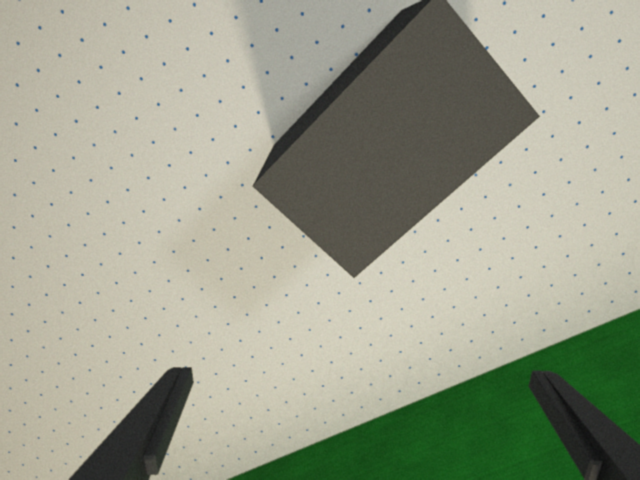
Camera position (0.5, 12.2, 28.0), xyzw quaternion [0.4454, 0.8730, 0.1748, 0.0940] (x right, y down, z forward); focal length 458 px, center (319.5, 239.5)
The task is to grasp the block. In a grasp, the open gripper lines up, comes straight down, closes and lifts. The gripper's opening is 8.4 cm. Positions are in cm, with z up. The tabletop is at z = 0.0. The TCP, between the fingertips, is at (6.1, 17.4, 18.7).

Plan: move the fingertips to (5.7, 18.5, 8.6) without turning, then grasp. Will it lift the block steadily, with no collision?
No

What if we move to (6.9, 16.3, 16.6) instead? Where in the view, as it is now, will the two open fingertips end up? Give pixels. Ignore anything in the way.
(166, 327) and (452, 330)

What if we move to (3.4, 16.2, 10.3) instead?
(256, 174) and (469, 176)

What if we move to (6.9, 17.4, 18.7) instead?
(178, 393) and (507, 397)

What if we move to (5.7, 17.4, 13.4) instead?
(238, 267) and (475, 270)
